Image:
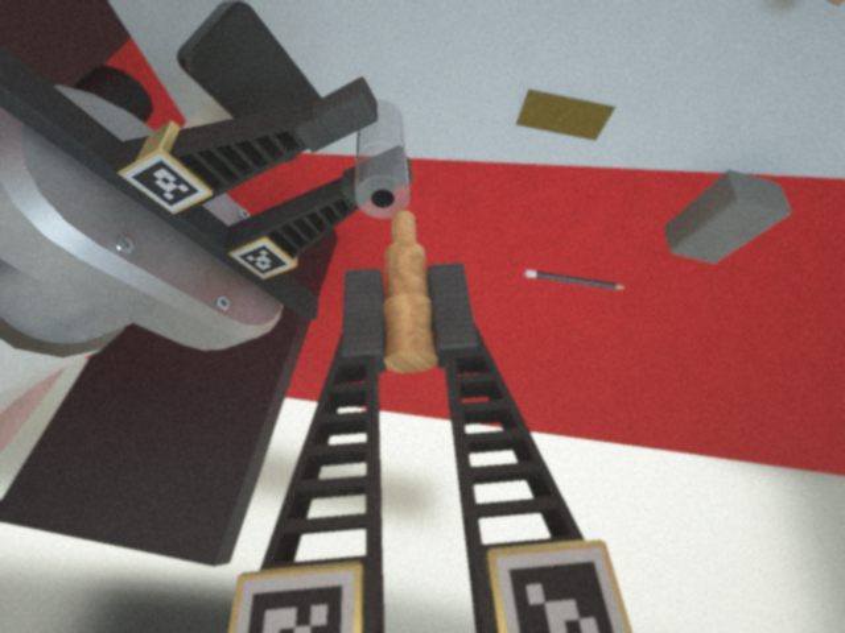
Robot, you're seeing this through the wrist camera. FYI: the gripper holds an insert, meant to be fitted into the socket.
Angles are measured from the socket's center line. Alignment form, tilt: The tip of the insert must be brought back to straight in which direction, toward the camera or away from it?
The tip must be brought back 2° away from the camera.
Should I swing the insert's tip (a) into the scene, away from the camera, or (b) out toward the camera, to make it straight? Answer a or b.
a
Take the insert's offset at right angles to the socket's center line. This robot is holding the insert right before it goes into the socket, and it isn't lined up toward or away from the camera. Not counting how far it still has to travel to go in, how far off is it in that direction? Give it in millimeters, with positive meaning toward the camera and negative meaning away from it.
-4.3 mm
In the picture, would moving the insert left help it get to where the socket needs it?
Yes
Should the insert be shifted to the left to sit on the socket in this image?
Yes
